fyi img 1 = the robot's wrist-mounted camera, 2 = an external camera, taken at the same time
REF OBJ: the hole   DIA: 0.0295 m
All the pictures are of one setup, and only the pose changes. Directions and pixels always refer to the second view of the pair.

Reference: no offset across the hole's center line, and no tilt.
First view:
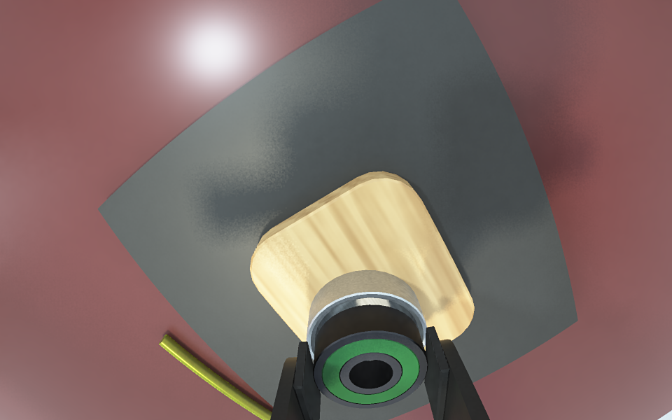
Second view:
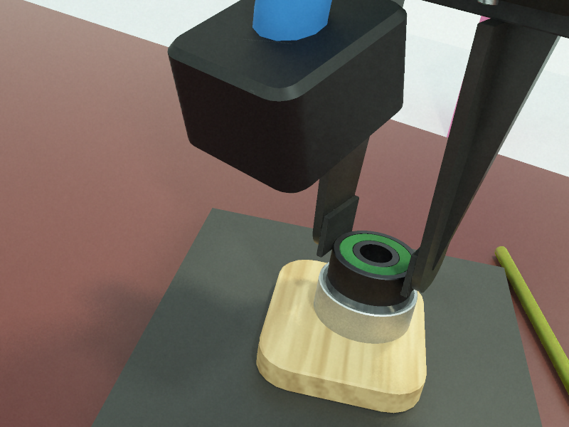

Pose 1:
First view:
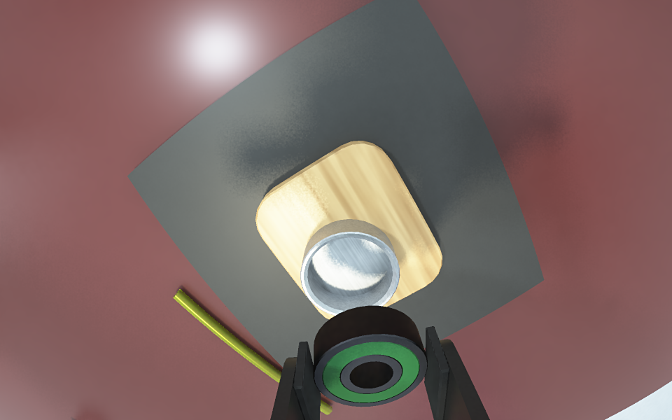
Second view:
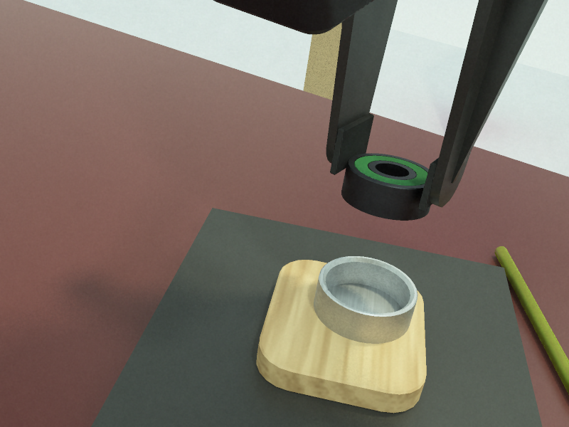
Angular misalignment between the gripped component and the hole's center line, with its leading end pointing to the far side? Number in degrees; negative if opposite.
-4
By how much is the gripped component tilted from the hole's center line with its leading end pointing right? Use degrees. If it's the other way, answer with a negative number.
1

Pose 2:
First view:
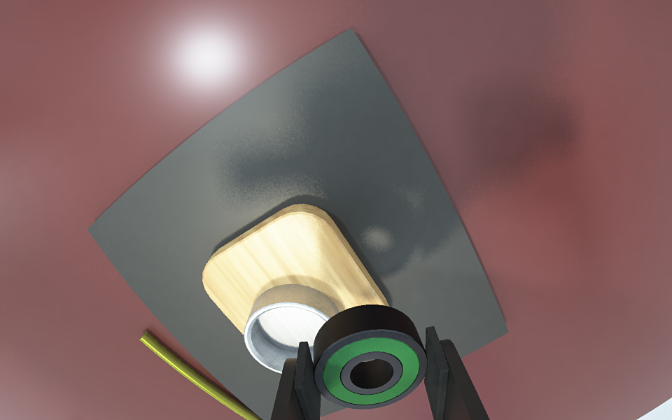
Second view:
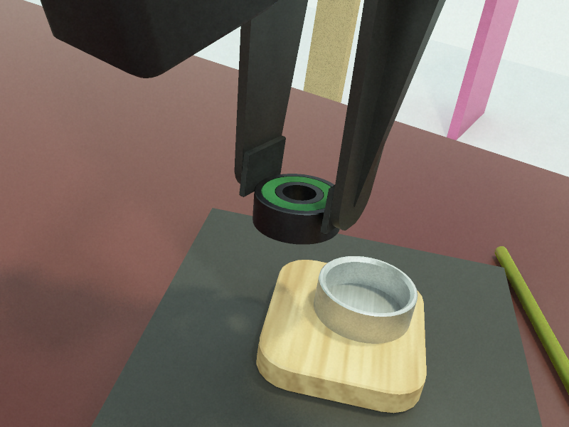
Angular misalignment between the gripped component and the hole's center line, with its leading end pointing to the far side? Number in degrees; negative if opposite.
-1
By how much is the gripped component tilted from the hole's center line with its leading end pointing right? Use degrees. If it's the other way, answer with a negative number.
4
